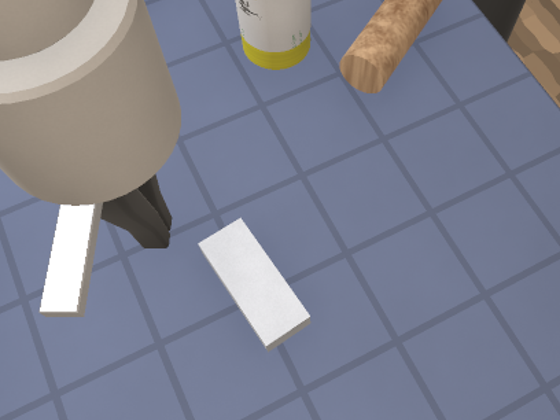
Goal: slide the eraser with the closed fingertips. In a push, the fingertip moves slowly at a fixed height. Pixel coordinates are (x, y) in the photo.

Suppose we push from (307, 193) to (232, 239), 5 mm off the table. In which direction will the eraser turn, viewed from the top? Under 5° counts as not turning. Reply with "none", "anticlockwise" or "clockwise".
anticlockwise
